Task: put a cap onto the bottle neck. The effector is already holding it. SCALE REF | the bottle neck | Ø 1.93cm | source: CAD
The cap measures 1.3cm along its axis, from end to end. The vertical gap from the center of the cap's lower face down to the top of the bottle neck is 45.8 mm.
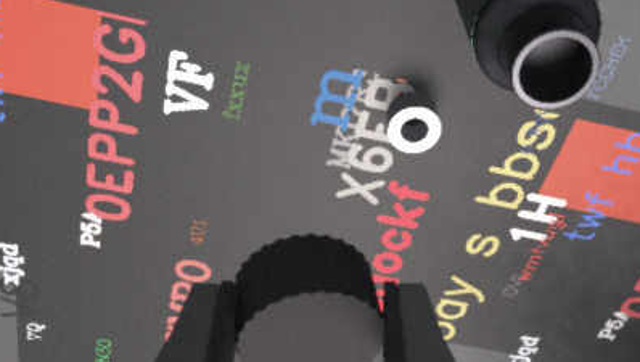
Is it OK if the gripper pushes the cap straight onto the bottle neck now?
No. Tilt the cap's rear end 7 degrees left and 6 degrees to the near side, pivoting on its leading end. Shift the cap 57 mm right and 6 mm to the near side. Then slide it straight on.
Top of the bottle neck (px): (555, 71)
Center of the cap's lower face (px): (303, 284)
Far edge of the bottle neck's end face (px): (558, 108)
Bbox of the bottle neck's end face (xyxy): [510, 29, 601, 110]
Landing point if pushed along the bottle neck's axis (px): (310, 149)
